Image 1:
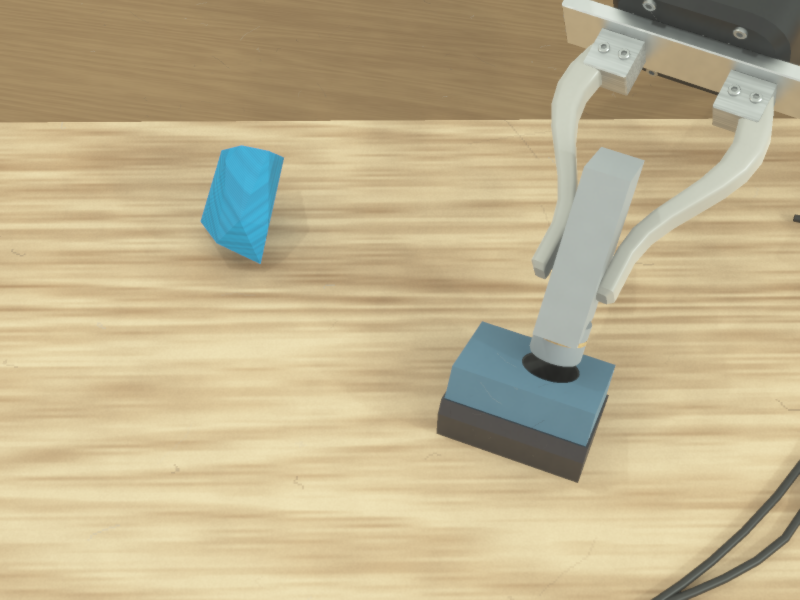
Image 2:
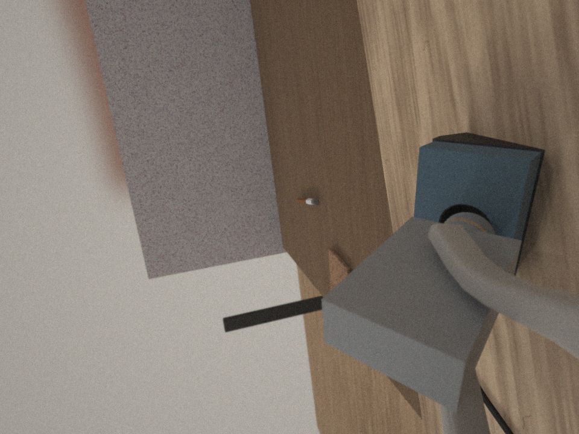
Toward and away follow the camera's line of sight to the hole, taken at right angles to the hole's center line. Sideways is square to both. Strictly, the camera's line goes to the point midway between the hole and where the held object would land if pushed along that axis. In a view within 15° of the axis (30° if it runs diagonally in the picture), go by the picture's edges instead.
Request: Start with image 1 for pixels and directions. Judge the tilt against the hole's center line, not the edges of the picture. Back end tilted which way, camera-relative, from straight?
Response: Away from the camera.
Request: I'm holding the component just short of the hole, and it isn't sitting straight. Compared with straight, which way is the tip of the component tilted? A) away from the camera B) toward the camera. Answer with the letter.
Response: B
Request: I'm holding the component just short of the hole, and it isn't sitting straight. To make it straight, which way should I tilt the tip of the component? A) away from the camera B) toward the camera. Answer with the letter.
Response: A
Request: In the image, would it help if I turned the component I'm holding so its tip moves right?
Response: Yes
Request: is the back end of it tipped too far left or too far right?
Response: right
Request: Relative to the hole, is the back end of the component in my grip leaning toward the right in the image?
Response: Yes
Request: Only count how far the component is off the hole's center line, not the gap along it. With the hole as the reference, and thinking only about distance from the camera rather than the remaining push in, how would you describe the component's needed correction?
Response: Closer to the camera
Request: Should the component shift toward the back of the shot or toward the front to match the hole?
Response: Toward the front
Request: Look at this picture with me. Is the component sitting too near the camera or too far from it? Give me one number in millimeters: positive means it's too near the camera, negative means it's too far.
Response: -3.0 mm
